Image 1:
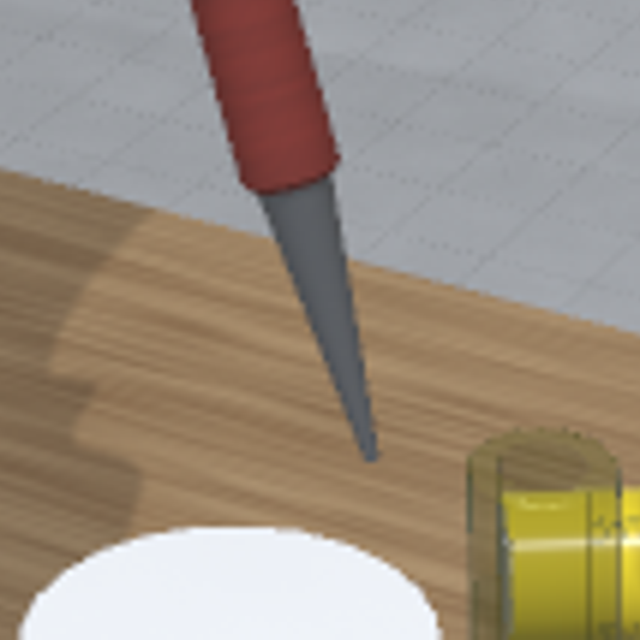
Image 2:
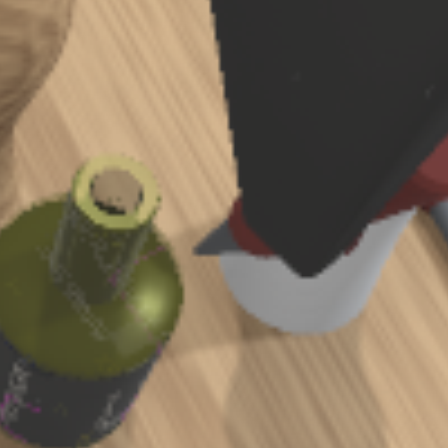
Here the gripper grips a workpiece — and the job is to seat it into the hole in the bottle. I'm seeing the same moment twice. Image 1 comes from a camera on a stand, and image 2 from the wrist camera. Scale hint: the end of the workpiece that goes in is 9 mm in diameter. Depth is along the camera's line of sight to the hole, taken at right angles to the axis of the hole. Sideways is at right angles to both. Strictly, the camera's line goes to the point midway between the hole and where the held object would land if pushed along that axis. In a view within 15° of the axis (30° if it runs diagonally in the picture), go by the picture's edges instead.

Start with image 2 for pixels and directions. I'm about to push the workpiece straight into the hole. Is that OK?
No. Swing the workpiece's back end 10.5 degrees left and 15.4 degrees farther from the camera, pivoting on its tip. Move the workpiece 18.4 mm left and 5.3 mm farther from the camera. Then slide it straight in.
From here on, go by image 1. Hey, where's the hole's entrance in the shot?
[543, 465]
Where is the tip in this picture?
[372, 459]
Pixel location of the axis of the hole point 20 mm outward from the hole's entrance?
[540, 305]
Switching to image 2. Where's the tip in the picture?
[198, 251]
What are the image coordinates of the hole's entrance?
[116, 191]
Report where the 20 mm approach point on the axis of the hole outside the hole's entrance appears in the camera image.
[136, 135]
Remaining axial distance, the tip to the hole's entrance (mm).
0.4 mm
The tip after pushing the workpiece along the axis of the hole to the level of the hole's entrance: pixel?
[197, 252]
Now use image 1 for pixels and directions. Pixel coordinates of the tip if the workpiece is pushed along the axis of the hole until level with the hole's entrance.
[372, 462]
